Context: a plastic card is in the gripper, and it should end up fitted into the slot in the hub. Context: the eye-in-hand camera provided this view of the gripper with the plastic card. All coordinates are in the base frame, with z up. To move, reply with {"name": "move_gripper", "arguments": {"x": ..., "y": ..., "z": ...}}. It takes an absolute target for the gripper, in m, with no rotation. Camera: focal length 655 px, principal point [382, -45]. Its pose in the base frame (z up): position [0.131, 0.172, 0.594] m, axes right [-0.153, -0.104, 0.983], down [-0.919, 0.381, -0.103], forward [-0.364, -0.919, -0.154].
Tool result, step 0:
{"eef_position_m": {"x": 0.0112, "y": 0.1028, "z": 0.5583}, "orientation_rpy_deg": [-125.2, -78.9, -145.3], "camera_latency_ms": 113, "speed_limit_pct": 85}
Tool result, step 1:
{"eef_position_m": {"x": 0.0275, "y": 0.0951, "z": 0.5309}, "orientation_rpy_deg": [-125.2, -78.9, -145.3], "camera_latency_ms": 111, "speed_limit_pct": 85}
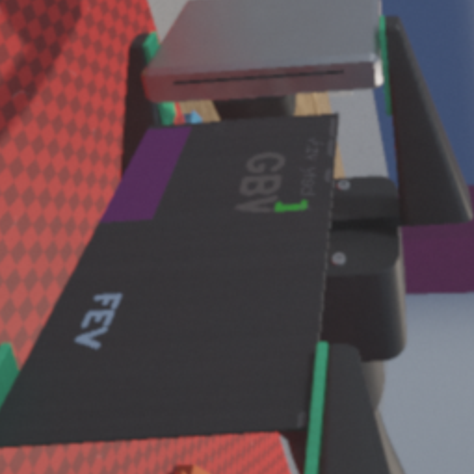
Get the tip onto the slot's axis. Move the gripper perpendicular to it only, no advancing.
{"name": "move_gripper", "arguments": {"x": 0.0274, "y": 0.0951, "z": 0.5309}}
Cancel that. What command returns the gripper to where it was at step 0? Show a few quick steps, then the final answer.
Now at {"x": 0.0275, "y": 0.0951, "z": 0.5309}
Move by {"x": -0.0163, "y": 0.0077, "z": 0.0274}
x: 0.0275 - 0.0163 = 0.0112
y: 0.0951 + 0.0077 = 0.1028
z: 0.5309 + 0.0274 = 0.5583
Answer: {"name": "move_gripper", "arguments": {"x": 0.0112, "y": 0.1028, "z": 0.5583}}
